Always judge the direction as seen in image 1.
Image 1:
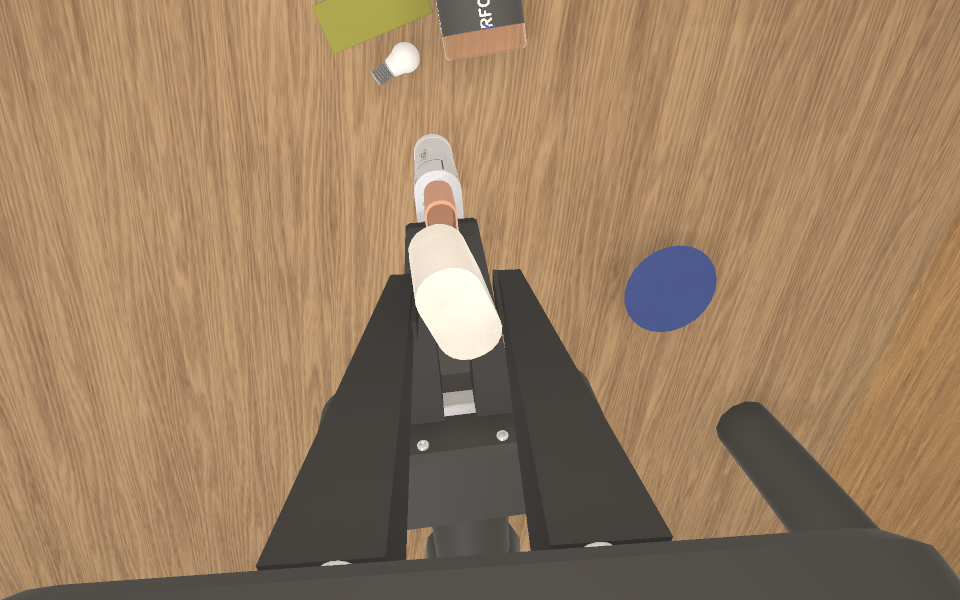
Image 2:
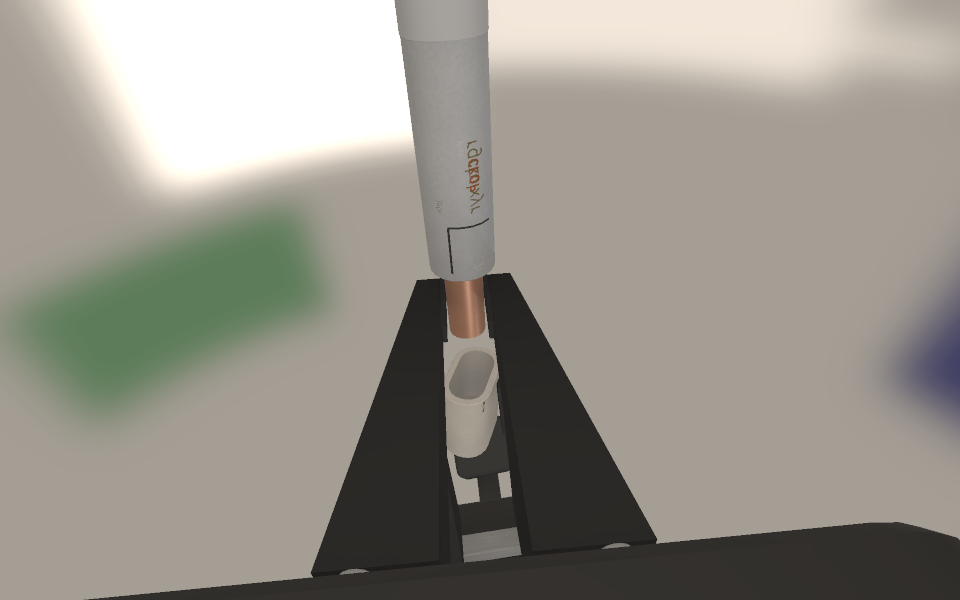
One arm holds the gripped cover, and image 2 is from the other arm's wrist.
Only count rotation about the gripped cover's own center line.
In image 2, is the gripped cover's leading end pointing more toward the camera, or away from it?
Toward
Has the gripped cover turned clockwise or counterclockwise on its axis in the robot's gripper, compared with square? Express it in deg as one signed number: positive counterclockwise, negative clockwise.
+23
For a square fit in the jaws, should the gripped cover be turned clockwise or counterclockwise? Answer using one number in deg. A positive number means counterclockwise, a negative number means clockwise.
-23
